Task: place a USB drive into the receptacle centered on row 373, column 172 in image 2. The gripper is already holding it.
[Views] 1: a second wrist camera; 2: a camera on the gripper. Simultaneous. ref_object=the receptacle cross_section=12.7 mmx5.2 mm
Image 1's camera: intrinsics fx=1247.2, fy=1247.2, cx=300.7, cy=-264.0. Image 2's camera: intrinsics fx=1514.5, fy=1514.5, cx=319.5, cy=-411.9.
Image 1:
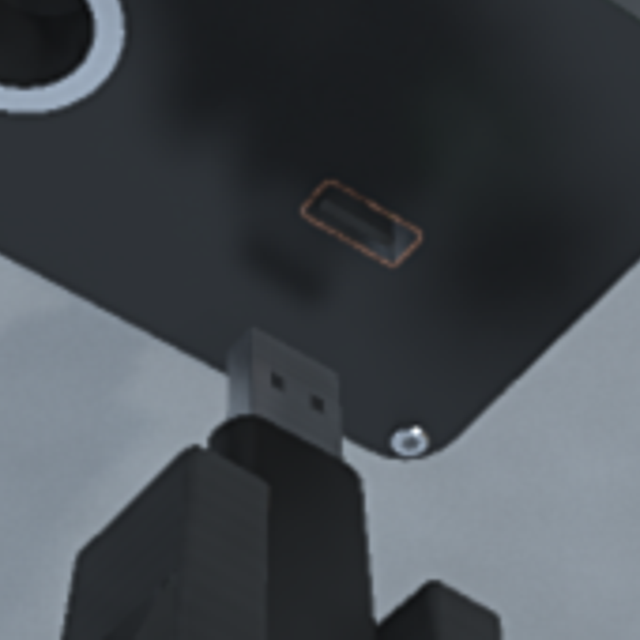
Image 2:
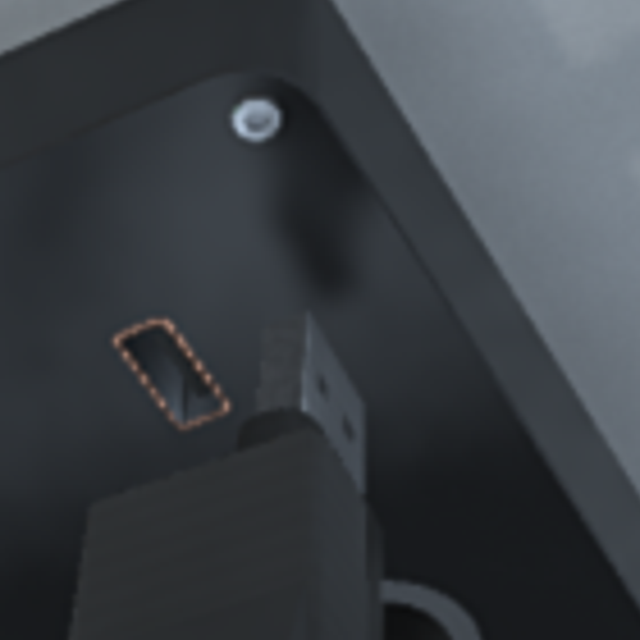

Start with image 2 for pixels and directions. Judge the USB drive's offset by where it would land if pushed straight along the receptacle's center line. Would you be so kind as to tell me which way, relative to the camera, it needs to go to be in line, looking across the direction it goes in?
Away from the camera
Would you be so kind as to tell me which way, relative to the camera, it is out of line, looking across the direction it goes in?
Toward the camera
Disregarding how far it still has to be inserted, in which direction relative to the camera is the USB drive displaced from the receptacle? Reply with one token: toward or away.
toward
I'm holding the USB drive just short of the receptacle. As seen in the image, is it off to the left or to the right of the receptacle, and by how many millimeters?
To the right, 13.2 mm
